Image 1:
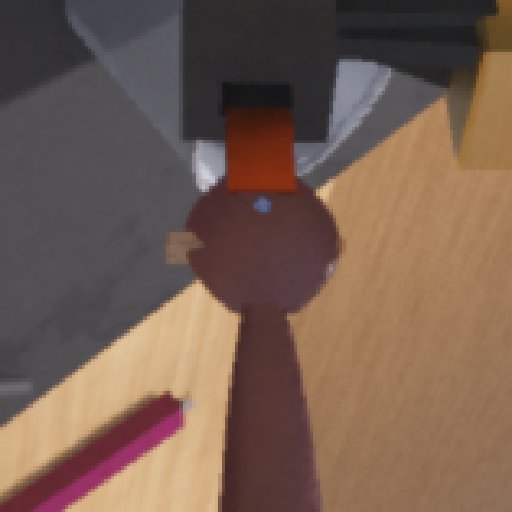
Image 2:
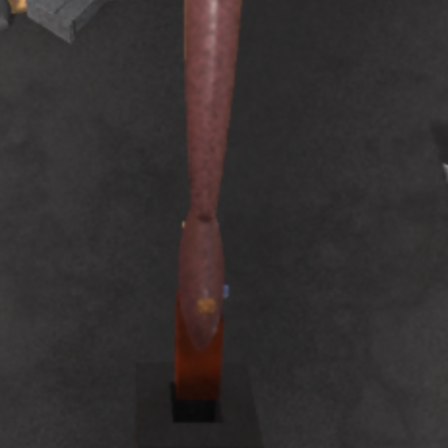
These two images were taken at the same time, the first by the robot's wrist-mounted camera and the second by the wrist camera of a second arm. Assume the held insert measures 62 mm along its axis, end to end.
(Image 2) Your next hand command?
It's lined up and straight, so guide it straight in.
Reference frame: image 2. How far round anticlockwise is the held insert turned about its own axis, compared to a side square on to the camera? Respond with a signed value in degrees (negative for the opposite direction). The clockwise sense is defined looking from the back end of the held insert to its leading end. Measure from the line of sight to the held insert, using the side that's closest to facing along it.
6
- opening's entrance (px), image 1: (257, 100)
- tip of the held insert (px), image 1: (257, 121)
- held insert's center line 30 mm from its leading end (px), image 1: (269, 471)
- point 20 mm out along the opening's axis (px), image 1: (264, 314)
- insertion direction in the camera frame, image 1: [0.03, -0.77, 0.63]
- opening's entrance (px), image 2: (195, 401)
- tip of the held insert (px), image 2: (196, 382)
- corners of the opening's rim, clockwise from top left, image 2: (169, 382), (216, 382), (222, 422), (172, 422)
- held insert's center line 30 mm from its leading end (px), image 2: (209, 62)
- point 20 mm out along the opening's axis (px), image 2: (203, 205)
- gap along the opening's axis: 2 mm
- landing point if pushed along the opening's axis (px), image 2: (195, 401)
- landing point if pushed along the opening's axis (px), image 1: (257, 100)
